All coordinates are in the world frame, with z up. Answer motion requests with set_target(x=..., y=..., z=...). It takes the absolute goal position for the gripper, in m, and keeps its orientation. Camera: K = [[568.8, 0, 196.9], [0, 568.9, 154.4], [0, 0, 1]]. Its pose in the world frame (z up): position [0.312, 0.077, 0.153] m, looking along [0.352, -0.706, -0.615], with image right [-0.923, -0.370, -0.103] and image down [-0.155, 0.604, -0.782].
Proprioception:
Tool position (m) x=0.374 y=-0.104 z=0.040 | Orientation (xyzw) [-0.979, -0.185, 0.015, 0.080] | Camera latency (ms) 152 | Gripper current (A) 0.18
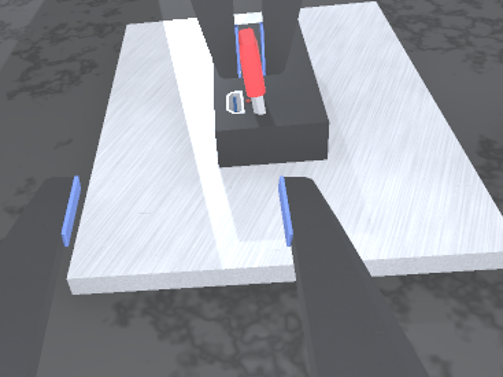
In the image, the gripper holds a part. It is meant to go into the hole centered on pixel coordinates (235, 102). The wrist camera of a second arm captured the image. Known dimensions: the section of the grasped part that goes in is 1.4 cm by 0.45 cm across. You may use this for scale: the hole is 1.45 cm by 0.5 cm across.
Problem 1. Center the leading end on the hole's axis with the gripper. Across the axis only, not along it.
set_target(x=0.384, y=-0.104, z=0.040)
